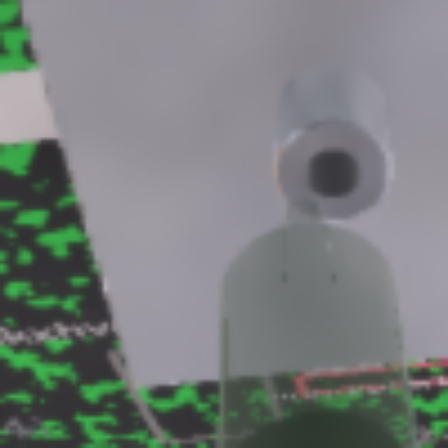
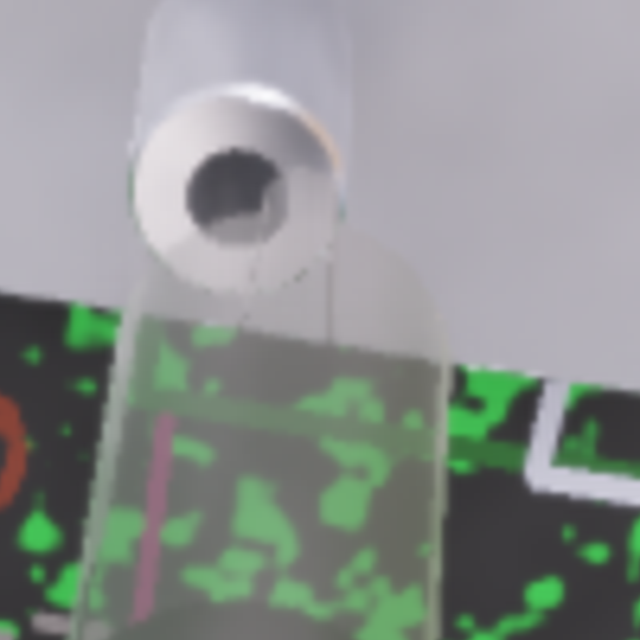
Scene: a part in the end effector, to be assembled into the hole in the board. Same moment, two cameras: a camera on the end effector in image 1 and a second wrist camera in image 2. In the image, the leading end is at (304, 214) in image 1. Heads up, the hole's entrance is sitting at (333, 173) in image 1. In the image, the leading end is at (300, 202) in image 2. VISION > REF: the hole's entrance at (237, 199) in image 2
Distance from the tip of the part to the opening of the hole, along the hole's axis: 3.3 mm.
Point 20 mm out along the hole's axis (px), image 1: (336, 283)
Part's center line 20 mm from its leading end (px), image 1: (311, 330)
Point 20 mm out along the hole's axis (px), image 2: (216, 436)
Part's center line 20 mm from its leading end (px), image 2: (275, 440)
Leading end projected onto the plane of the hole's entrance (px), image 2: (303, 166)
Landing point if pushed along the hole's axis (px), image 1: (304, 197)
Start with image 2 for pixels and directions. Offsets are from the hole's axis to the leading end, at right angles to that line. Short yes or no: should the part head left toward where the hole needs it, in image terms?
Yes
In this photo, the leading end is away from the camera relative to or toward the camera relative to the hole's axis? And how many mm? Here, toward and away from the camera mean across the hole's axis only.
2.4 mm toward
